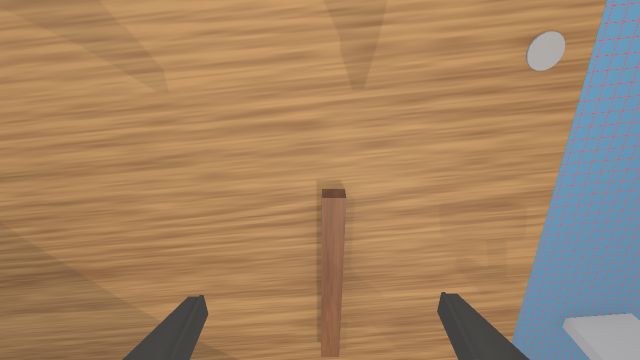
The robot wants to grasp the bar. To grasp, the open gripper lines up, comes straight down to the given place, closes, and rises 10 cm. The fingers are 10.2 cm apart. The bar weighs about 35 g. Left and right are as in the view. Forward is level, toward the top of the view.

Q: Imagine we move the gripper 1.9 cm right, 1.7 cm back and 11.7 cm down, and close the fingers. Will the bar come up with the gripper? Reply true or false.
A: true
